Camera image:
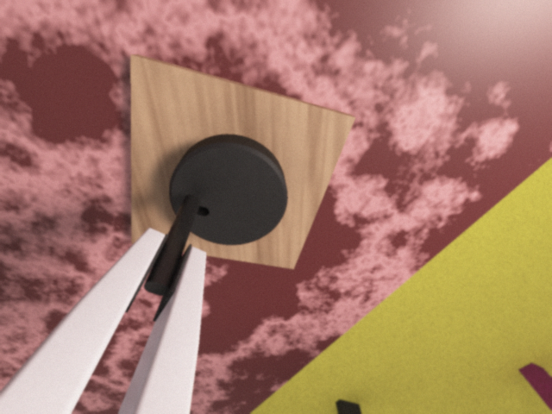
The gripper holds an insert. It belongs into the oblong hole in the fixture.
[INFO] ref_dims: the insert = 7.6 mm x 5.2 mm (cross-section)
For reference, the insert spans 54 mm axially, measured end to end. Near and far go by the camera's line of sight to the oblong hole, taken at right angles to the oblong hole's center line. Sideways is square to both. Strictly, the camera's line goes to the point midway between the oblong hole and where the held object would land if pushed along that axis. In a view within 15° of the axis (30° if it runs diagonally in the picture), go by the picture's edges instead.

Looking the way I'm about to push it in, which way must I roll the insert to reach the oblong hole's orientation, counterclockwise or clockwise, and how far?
Counterclockwise, 18°.
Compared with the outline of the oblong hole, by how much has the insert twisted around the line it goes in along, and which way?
Clockwise, 18°.
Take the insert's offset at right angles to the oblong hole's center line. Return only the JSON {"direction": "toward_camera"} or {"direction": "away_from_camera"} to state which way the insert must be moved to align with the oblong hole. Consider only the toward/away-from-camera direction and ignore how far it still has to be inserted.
{"direction": "away_from_camera"}
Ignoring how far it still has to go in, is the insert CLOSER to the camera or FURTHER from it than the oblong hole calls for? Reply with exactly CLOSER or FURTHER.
CLOSER
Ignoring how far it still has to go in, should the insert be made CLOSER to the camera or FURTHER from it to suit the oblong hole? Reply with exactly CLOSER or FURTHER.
FURTHER
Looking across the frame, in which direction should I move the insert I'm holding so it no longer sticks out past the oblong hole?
To the right.
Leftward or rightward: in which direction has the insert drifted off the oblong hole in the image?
Leftward
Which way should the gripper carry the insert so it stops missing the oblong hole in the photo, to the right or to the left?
It should carry it to the right.
